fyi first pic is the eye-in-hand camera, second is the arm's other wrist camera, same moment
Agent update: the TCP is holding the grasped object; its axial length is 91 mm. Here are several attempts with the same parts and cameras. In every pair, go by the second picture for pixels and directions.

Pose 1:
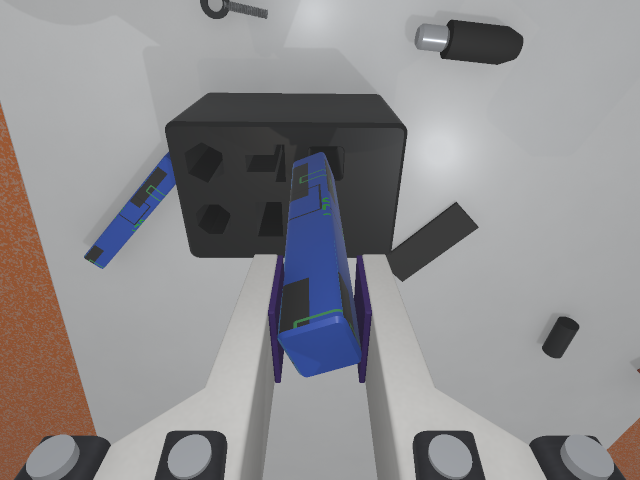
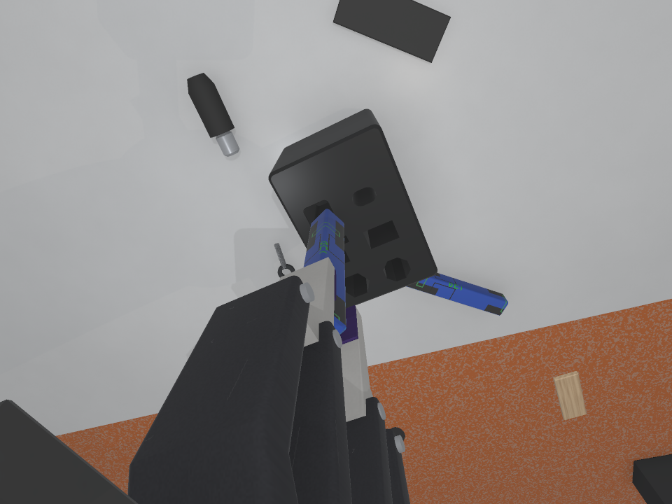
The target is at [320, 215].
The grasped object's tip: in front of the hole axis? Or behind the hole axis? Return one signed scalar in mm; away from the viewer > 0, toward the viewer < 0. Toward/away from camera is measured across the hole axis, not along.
3.1
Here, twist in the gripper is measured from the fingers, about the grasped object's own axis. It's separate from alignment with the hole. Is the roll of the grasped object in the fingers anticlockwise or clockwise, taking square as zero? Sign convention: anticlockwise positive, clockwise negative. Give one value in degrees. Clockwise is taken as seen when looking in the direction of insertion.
21
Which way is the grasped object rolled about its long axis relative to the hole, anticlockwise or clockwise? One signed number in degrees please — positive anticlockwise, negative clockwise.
21

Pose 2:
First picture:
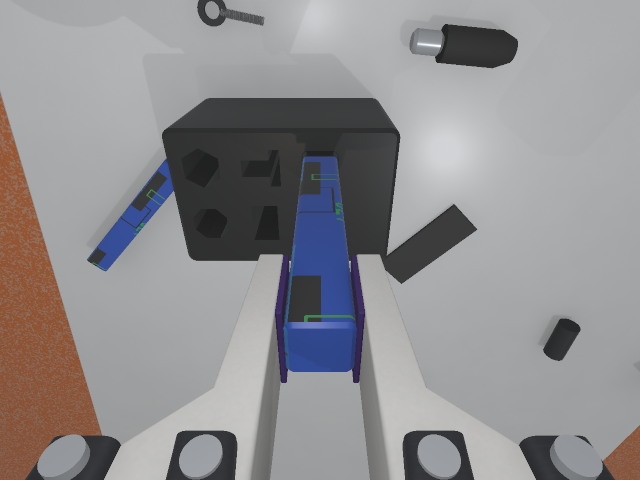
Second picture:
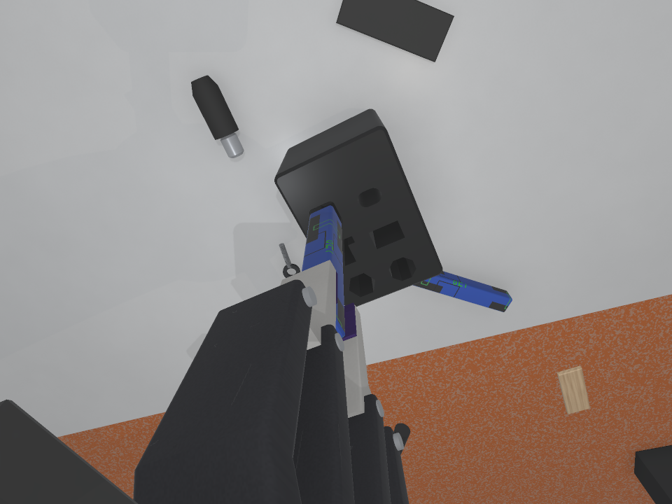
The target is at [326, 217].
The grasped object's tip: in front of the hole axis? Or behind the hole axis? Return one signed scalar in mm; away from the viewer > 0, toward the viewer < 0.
0.0
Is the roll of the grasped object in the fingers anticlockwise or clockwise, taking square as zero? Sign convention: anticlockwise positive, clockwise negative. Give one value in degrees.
0
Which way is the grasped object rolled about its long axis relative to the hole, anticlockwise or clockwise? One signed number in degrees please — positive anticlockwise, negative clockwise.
0

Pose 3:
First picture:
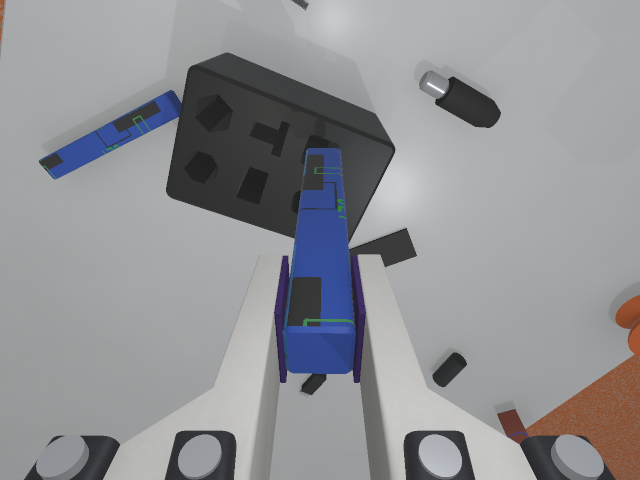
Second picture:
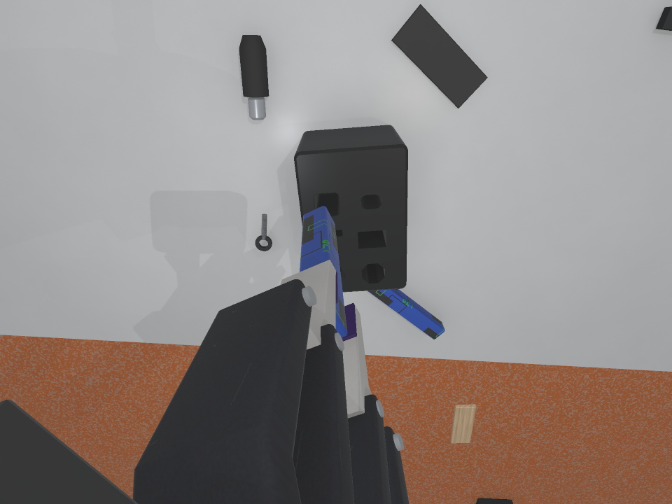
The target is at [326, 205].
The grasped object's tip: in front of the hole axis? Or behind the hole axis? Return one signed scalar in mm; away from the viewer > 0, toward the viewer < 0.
0.6
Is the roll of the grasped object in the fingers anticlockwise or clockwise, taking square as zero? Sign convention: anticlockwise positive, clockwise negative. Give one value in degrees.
0
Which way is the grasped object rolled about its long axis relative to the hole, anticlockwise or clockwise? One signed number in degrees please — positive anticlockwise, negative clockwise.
21

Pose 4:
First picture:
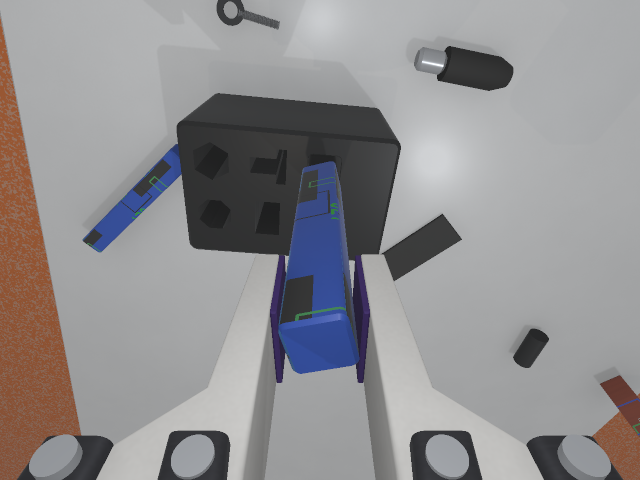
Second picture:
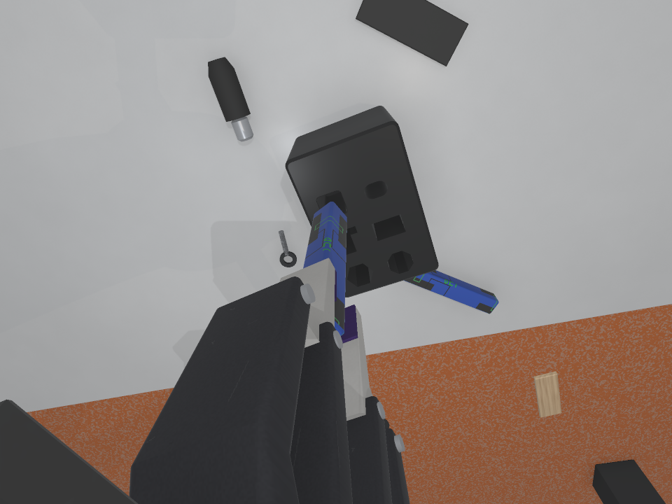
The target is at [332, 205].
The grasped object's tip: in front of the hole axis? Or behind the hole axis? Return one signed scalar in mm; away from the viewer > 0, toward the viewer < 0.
1.4
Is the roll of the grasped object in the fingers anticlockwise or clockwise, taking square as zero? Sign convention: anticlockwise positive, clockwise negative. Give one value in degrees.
14
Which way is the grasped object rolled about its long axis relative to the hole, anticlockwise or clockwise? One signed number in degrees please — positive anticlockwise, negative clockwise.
19

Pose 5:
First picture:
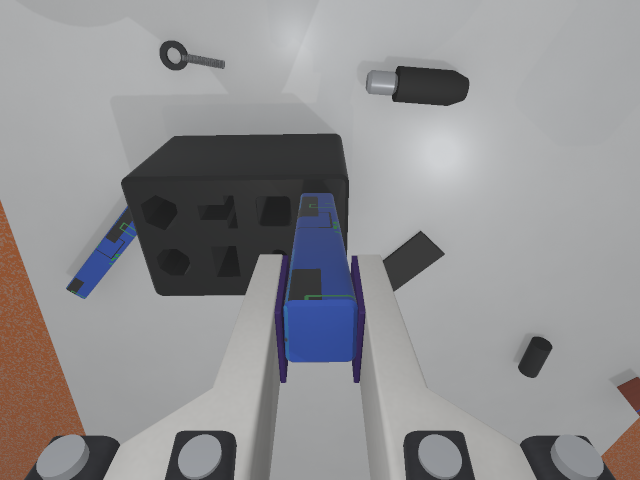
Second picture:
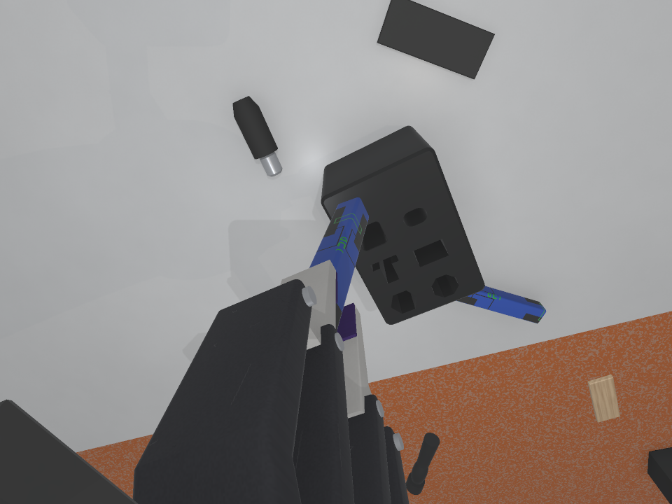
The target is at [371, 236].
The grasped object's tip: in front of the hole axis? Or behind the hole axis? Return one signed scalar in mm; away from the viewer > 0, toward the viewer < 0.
-16.8
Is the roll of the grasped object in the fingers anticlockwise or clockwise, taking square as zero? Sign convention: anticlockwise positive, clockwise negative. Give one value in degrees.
0
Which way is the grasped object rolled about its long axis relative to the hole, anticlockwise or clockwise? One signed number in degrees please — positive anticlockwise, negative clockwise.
-1

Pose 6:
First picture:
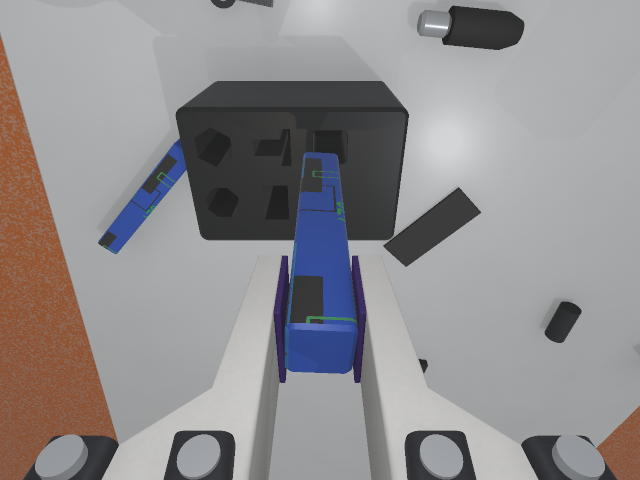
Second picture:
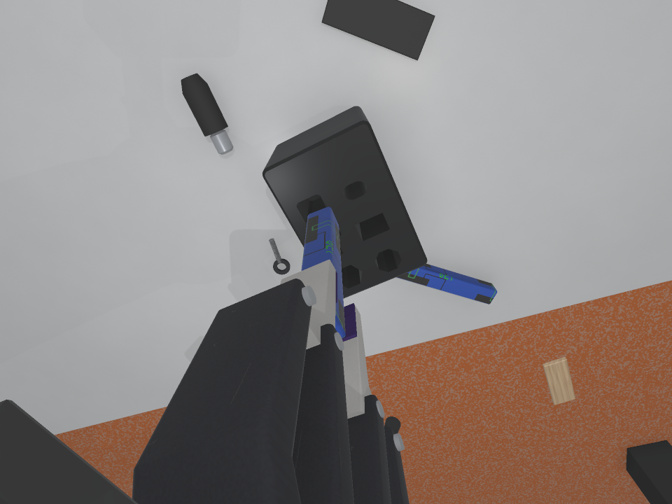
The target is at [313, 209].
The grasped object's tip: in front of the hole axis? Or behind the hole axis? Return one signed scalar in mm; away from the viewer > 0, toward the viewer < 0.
1.3
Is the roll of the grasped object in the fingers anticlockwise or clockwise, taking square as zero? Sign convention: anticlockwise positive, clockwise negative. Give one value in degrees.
-3
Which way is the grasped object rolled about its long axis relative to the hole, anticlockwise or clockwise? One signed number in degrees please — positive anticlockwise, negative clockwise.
-3
